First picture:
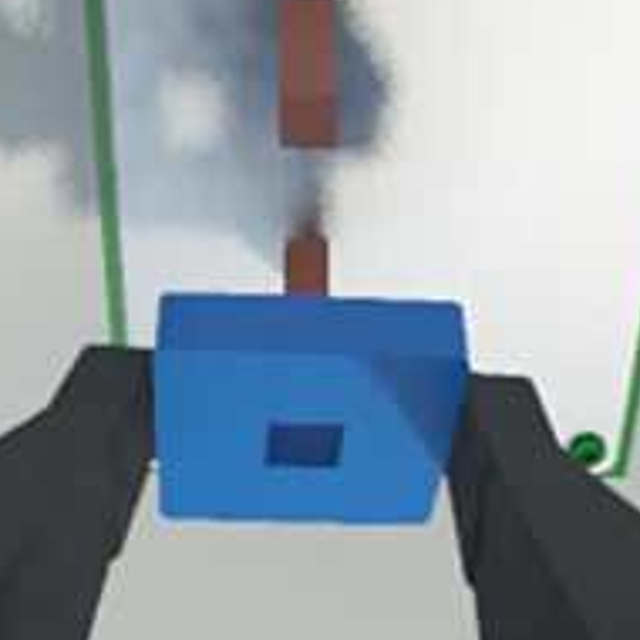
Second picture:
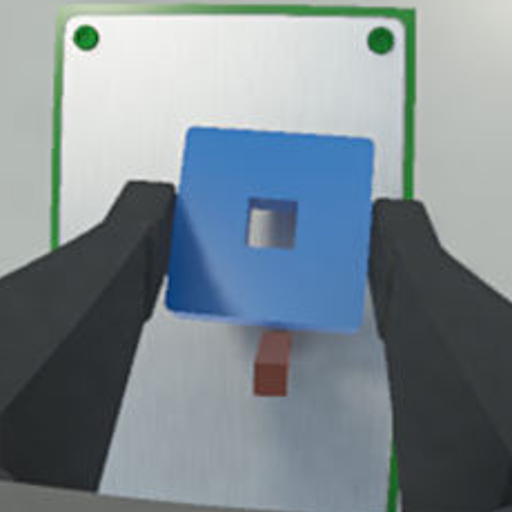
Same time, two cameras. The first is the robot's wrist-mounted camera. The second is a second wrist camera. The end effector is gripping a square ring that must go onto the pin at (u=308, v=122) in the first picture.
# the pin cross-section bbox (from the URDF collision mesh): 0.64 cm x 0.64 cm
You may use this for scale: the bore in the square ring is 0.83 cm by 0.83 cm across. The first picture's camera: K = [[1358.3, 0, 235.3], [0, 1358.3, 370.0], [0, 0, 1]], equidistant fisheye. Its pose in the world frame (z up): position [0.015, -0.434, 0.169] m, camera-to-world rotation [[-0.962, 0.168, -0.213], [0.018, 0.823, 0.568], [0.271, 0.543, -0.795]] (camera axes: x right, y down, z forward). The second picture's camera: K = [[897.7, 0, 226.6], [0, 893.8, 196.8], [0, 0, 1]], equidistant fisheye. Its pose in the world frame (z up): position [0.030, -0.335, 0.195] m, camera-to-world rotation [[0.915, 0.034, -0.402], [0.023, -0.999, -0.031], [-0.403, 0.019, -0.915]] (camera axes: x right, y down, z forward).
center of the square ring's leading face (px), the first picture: [303, 387]
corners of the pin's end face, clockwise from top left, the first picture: [278, 95], [338, 95], [337, 149], [278, 148]
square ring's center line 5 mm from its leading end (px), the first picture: [303, 423]
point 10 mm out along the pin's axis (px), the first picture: [308, 162]
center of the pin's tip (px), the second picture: [270, 380]
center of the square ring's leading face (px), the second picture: [274, 234]
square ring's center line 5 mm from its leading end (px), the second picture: [272, 227]
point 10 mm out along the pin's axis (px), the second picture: [267, 393]
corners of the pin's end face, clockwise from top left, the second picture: [253, 363], [287, 364], [286, 397], [252, 395]
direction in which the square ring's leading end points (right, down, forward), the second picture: [0.10, 0.27, 0.96]
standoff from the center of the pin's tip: 1.0 cm
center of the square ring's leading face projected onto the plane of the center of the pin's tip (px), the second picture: [276, 230]
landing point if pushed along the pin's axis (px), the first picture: [303, 339]
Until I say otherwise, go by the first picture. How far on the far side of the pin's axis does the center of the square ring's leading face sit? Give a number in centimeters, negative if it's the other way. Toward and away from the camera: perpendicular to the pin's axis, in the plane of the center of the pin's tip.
2.8
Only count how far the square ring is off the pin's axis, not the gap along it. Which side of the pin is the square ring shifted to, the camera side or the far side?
The far side, 28 mm.
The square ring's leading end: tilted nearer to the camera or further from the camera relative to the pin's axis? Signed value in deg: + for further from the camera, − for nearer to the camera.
-17
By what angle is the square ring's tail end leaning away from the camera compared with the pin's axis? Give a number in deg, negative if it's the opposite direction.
17
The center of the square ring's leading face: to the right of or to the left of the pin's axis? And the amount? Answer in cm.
0.0 cm
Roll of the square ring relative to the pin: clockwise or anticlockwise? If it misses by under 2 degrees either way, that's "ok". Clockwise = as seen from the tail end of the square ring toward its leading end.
clockwise
